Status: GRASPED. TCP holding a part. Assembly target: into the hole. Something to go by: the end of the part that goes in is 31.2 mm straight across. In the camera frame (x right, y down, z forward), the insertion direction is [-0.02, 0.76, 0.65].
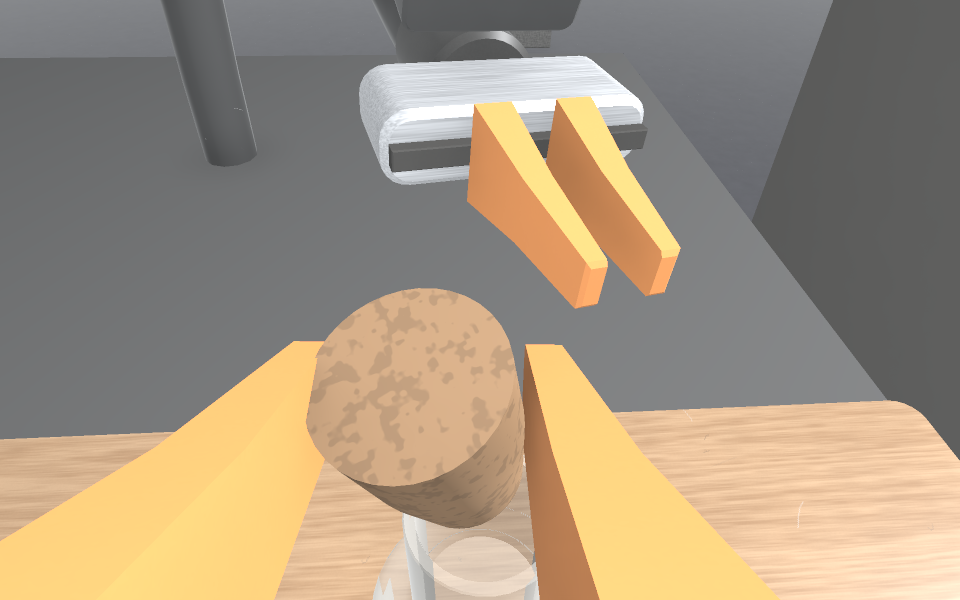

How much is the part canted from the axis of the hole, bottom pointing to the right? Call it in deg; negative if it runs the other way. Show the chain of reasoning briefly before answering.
Bottom at [463, 465]
30 mm back along its center line: [425, 406]
If it were straight, that would be at [462, 366]
The difference has a component of 34.8 px to the left
At about 5.85 px/mm, that's 34.8 / 5.85 = 5.9 mm
Its top leans asin(5.9 / 30) = 11° that way, so its bottom points to the right
So: +11

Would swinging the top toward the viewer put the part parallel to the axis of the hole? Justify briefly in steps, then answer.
Bottom at [463, 465]
30 mm back along its center line: [425, 406]
If it were straight, that would be at [462, 366]
The difference has a component of 34.6 px toward the viewer
At about 4.45 px/mm, that's 34.6 / 4.45 = 7.8 mm
Its top leans asin(7.8 / 30) = 15° that way, so its bottom points away from the viewer
So: No

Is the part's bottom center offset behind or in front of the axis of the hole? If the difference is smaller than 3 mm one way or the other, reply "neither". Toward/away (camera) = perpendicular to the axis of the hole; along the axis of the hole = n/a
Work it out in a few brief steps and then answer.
Bottom at [463, 465], hole at [484, 512]
Gap along the axis ≈ 18.3 mm
Pushed straight in, it lands at [463, 512]
Its miss has a component of 0.5 px toward the viewer
Scale that way ≈ 4.04 px/mm
Offset = 0.5 / 4.04 = 0.1 mm
So: neither

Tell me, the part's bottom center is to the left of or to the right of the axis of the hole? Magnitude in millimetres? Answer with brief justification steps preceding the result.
Bottom at [463, 465], hole at [484, 512]
Gap along the axis ≈ 18.3 mm
Pushed straight in, it lands at [463, 512]
Its miss has a component of 20.8 px to the left
Scale that way ≈ 4.39 px/mm
Offset = 20.8 / 4.39 = 4.7 mm
So: Left, 4.7 mm
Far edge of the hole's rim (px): [484, 453]
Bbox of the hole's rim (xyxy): [414, 453, 553, 582]
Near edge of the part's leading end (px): [464, 528]
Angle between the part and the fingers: 54°
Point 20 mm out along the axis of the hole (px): [486, 460]
